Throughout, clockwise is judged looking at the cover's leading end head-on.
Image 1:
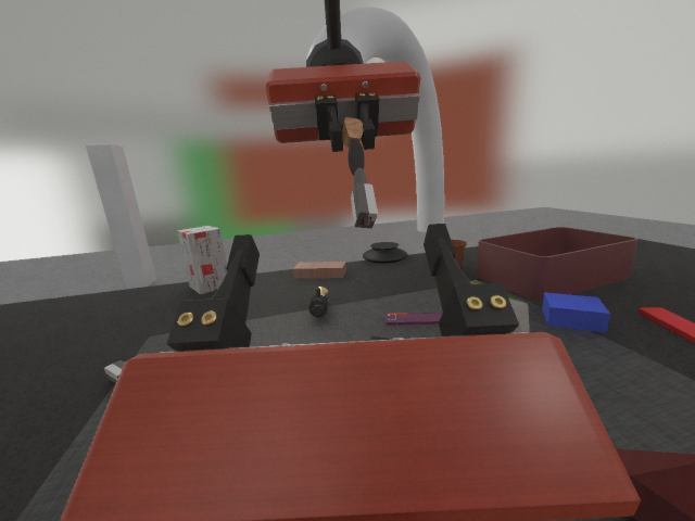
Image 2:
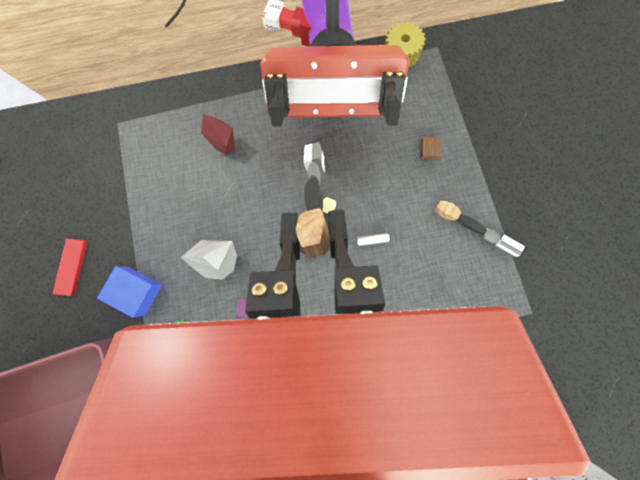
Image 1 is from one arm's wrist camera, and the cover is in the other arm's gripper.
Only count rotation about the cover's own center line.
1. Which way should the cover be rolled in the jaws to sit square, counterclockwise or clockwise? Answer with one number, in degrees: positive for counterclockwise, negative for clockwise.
14
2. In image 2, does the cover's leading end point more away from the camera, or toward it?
Away
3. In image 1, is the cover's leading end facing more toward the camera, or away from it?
Toward
